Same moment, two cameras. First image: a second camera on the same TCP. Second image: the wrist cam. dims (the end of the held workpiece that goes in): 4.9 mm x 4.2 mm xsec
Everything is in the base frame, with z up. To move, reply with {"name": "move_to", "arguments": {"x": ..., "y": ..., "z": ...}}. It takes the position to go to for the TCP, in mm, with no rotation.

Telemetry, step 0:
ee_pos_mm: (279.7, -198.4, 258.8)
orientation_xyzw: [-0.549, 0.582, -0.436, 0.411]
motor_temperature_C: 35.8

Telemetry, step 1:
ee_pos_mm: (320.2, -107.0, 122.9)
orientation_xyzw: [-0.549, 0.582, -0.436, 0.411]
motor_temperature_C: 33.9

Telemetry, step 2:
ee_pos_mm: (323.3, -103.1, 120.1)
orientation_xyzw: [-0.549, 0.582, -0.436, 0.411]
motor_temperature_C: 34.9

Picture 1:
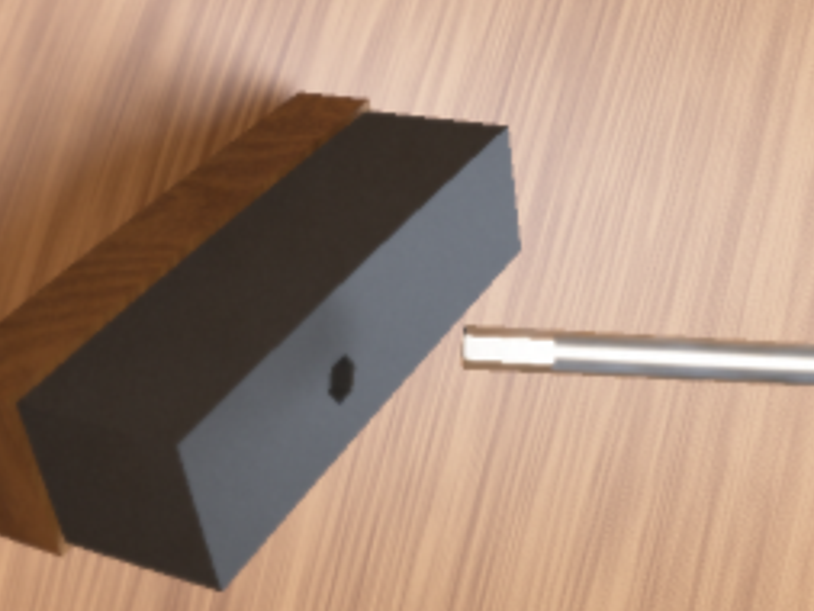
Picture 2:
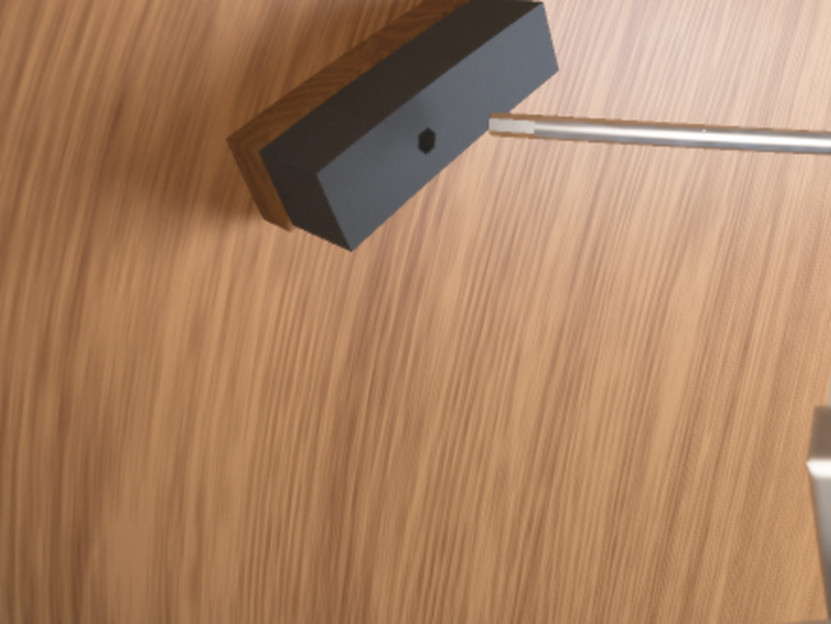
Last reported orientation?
[-0.549, 0.582, -0.436, 0.411]
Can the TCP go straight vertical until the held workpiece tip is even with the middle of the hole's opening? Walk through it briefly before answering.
Now at (323.3, -103.1, 120.1)
Move by (0.0, 0.0, -9.7)
x: 323.3 + 0.0 = 323.3
y: -103.1 + 0.0 = -103.1
z: 120.1 - 9.7 = 110.4
Final answer: {"name": "move_to", "arguments": {"x": 323.3, "y": -103.1, "z": 110.4}}
